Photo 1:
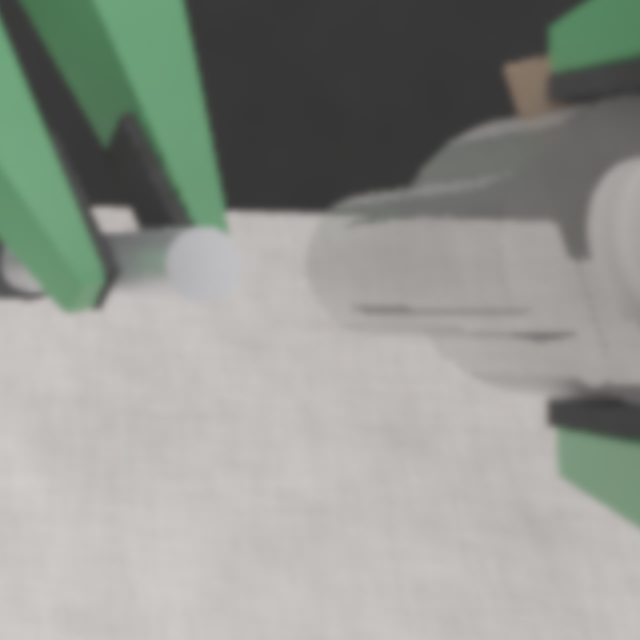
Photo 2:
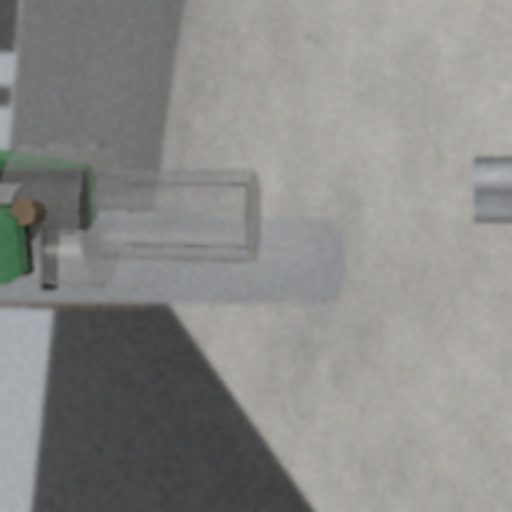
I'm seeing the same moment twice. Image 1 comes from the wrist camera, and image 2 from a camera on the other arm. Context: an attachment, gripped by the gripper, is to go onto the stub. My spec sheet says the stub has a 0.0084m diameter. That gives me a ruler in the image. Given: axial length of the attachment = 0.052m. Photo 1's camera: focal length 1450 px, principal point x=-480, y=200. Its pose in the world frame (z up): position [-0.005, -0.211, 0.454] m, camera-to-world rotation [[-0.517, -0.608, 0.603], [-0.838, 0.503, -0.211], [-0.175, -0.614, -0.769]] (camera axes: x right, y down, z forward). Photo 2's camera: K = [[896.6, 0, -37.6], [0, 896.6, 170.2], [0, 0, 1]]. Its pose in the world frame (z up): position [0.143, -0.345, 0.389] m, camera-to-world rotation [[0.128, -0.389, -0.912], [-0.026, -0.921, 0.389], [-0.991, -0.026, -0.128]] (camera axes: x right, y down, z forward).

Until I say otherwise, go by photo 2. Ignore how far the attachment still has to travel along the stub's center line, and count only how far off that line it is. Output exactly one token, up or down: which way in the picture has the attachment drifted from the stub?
down

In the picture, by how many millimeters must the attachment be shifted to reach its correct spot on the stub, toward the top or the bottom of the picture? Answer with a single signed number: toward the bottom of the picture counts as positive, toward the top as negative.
-3.7 mm

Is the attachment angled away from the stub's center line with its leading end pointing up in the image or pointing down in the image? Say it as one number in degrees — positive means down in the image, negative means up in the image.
-1
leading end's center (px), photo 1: x=375, y=265
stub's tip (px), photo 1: x=204, y=264
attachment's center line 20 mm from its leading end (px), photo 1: x=518, y=257
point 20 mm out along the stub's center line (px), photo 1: x=296, y=265
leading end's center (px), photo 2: x=254, y=215
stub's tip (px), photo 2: x=473, y=190
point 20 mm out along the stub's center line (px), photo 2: x=304, y=189
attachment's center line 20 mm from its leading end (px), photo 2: x=117, y=214
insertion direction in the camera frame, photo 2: [0.87, -0.01, -0.50]
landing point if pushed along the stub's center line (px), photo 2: x=474, y=219
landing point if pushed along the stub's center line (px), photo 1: x=239, y=264

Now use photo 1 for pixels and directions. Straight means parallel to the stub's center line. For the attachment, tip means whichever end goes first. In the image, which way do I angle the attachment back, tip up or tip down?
Tip up

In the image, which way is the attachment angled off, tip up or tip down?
Tip down

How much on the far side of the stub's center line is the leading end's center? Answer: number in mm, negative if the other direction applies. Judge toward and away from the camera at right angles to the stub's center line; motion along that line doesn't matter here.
3.8
